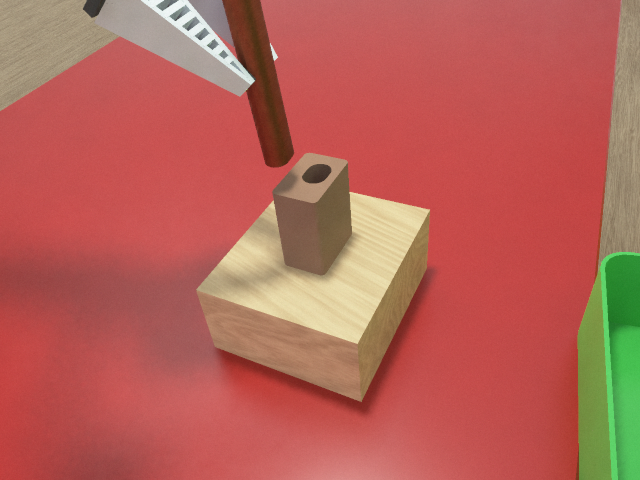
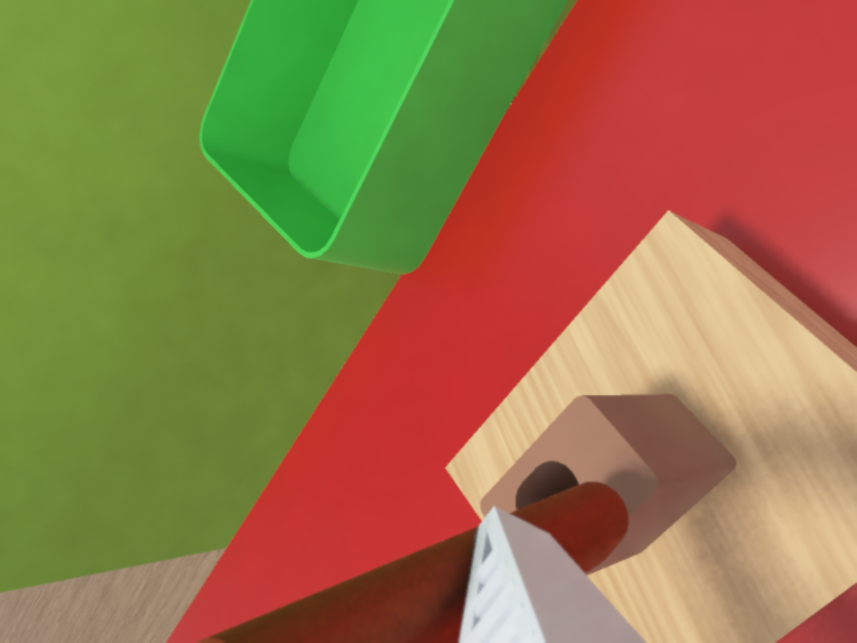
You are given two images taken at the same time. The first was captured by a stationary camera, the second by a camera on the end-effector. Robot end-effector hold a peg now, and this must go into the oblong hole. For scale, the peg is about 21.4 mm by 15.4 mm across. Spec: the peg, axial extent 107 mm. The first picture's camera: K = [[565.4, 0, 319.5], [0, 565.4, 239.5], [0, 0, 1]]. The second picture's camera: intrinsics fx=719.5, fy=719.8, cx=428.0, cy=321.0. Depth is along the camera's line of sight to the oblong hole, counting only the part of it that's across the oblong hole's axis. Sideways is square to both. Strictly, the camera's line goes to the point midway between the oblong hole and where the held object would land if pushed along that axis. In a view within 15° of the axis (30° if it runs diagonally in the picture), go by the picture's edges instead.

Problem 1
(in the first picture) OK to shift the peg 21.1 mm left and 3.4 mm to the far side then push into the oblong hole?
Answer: No. That move goes the wrong way. Tilt the peg's rear end 4° right and 3° to the near side, pivoting on its tip. Turn it 6° clockwise, as seen from its rear end. Move the peg 21.1 mm right and 3.4 mm to the far side. Then push it straight in.
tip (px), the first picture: (280, 158)
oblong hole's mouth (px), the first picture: (316, 173)
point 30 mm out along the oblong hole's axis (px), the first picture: (312, 131)
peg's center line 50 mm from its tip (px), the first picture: (260, 80)
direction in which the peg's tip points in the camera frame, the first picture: [0.16, 0.77, 0.62]
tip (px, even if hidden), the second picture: (590, 523)
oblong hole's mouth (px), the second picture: (546, 498)
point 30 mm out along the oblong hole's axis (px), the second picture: (481, 512)
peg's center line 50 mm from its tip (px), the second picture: (473, 585)
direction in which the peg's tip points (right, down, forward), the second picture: [0.59, 0.01, 0.80]
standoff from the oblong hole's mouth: 16.1 mm
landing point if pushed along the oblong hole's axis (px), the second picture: (621, 514)
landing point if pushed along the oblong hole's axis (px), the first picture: (283, 181)
